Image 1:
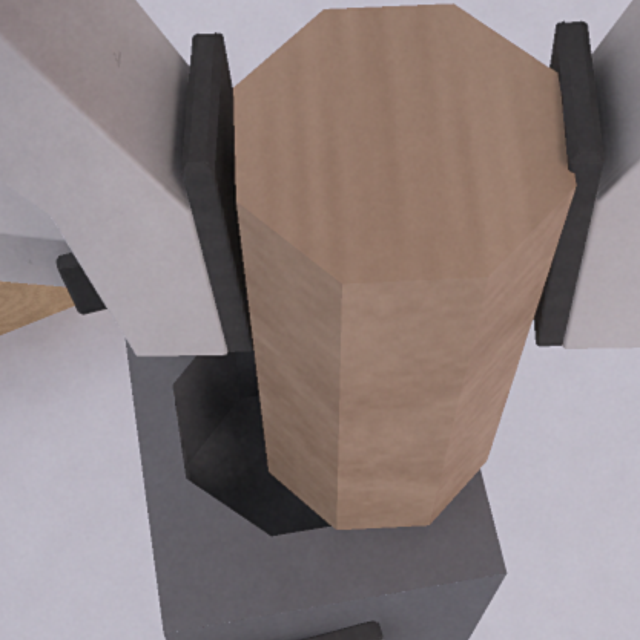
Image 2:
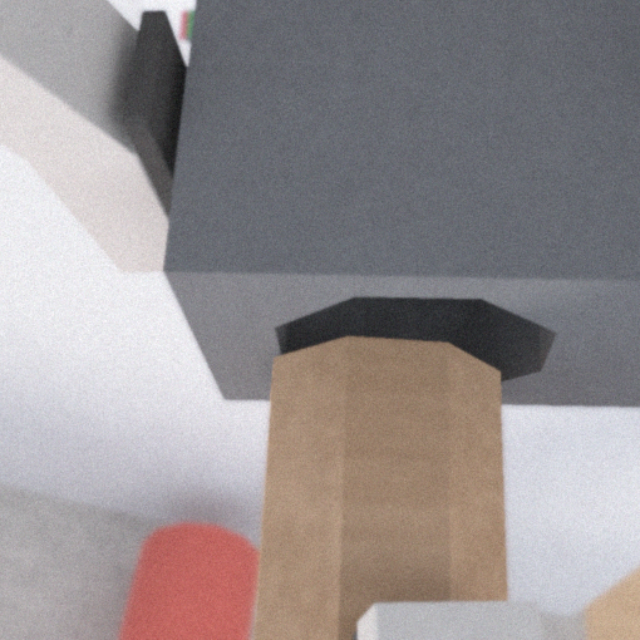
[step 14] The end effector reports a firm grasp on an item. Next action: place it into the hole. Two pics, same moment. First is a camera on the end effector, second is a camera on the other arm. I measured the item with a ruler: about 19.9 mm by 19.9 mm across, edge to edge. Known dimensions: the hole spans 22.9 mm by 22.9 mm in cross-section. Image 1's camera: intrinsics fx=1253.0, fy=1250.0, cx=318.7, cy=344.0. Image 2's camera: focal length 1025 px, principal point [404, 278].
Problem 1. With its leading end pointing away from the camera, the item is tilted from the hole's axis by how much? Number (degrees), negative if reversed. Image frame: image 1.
0

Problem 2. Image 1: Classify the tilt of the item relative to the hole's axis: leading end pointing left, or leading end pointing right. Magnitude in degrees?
right, 2 degrees

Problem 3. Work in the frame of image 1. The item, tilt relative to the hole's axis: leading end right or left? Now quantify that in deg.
right, 2 degrees

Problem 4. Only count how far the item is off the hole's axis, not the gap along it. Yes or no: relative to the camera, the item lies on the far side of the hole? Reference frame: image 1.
No

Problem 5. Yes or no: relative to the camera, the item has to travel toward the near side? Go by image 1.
No

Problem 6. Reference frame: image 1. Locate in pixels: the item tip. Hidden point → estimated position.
[375, 424]

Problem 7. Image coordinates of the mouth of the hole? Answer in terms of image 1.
[301, 411]

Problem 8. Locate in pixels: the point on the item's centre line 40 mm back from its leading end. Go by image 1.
[396, 185]

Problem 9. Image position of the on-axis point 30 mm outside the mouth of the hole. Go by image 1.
[306, 248]

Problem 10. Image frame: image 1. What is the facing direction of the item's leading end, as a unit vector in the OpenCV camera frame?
[0.01, 0.44, 0.90]

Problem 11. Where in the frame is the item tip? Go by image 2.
[382, 381]

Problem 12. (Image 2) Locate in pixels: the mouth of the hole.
[414, 350]

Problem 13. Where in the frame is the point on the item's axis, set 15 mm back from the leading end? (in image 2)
[379, 548]

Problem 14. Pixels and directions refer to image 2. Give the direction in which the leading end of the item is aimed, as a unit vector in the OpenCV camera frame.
[0.01, -0.90, 0.44]

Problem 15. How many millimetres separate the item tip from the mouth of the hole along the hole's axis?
1 mm

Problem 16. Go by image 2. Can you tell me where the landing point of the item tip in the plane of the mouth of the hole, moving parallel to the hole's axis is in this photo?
[382, 374]

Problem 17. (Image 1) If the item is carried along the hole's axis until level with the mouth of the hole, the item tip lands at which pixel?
[374, 427]
